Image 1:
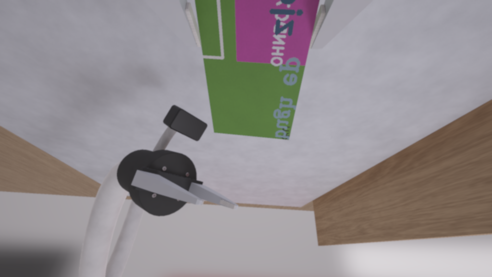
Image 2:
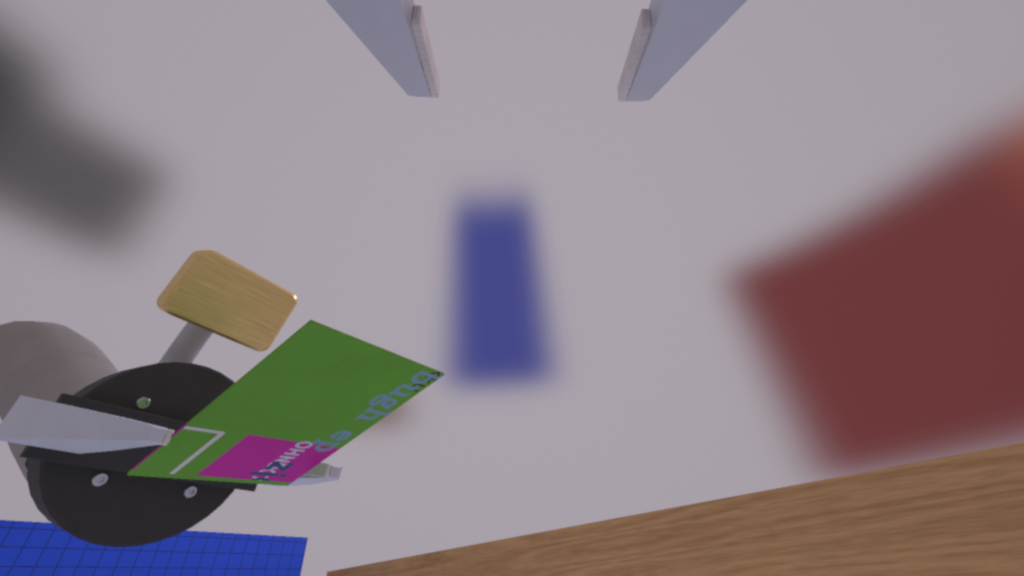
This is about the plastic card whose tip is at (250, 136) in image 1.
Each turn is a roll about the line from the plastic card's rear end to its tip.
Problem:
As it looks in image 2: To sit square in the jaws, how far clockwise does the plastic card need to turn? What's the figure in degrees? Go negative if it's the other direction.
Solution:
5
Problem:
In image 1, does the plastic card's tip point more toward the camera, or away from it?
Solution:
away
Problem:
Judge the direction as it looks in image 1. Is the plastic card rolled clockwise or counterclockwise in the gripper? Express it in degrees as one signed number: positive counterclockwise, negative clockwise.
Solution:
-5
